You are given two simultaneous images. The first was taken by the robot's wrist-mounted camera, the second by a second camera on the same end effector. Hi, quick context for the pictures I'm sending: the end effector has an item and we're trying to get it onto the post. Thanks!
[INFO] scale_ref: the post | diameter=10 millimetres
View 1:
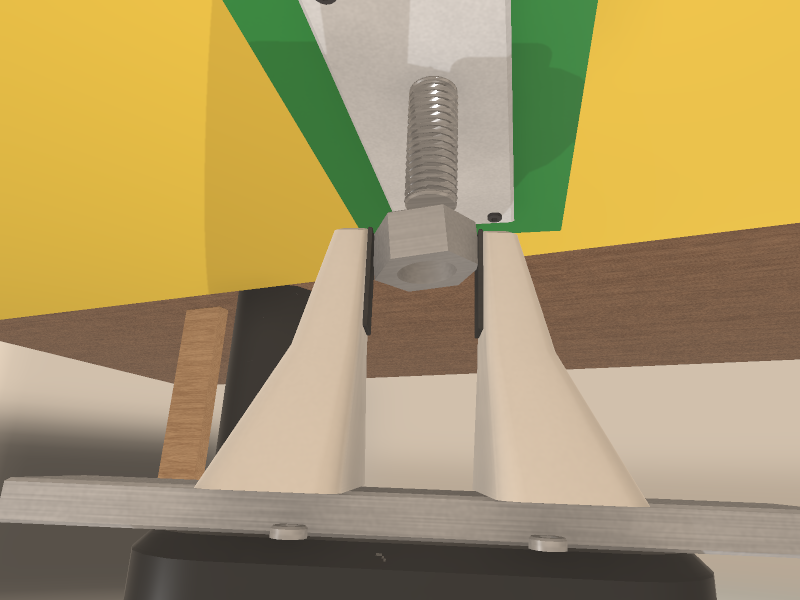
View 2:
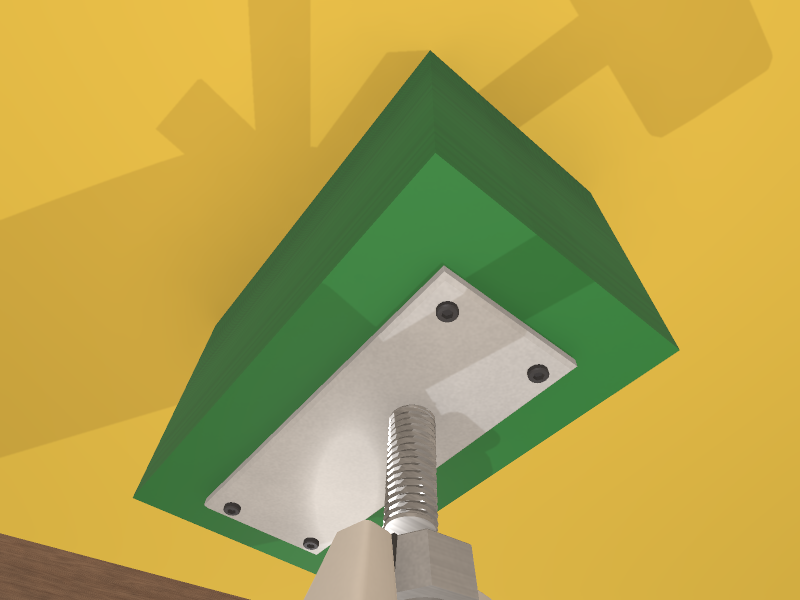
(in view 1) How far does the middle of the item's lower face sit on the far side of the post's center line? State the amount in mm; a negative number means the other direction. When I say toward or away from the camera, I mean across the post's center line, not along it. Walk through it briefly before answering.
View 1: leading end at [422, 228], post at [430, 206]
View 2: leading end at [416, 555], post at [410, 531]
Let g be the gap along the axis, d the offset away from view 1's camera, and s the offset to the right in view 1
s ≈ -1.3 mm
In view 1 it looks 3.9 mm out along the axis: 0.88 g + 0.48 d = 3.9
In view 2 it looks 1.1 mm across the axis (right is positive): -0.74 d + 0.67 s = 1.1
Solving: g = 5.9 mm, d = -2.7 mm
So: -2.7
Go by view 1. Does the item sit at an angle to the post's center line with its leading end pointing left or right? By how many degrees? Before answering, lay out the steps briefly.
Leading end at [422, 228]
10 mm back along its center line: [427, 281]
If it were straight, that would be at [421, 281]
The difference has a component of 6.2 px right
At about 5.87 px/mm, that's 6.2 / 5.87 = 1.1 mm
Its tail end leans asin(1.1 / 10) = 6° that way, so its leading end points left
So: left, 6°
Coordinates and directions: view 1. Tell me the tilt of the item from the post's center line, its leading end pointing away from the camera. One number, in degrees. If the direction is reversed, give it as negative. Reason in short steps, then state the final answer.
If it were straight, the item would be seen about 64° from end-on
It's seen about 64° from end-on
Its tail end leans 64 - 64 = 0°
So: 0
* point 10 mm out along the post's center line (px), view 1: [429, 256]
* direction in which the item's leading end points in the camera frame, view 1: [-0.07, -0.94, 0.33]
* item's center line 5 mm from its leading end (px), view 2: [419, 587]
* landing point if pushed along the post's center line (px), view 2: [417, 522]
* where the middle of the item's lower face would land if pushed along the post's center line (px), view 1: [423, 198]
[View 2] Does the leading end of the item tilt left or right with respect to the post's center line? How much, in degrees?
left, 4°
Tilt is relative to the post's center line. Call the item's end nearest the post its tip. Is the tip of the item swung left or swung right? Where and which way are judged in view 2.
It's swung left.
